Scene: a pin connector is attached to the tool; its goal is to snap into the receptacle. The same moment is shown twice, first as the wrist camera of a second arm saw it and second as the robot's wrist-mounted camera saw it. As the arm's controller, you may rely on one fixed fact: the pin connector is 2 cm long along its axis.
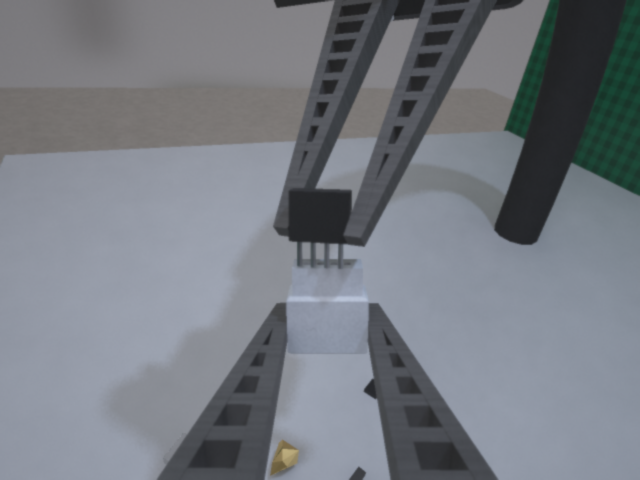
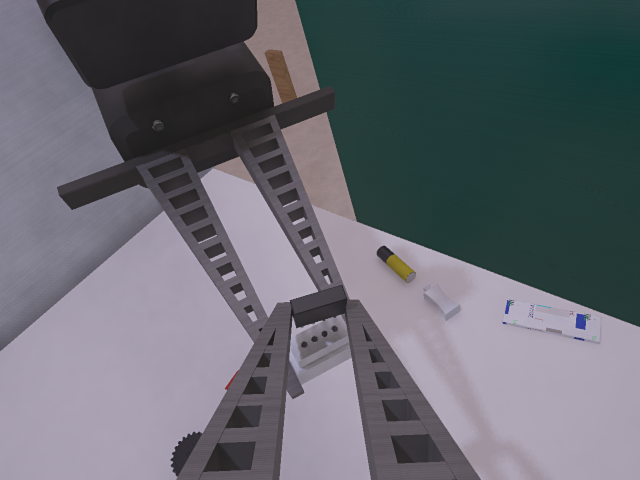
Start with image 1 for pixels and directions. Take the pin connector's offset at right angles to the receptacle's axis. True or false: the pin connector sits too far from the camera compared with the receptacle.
False
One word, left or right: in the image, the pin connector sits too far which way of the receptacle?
left
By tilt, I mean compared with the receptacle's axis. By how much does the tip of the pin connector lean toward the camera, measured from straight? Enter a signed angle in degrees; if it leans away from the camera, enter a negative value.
3°
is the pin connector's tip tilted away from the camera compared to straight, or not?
no
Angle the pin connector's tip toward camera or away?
away
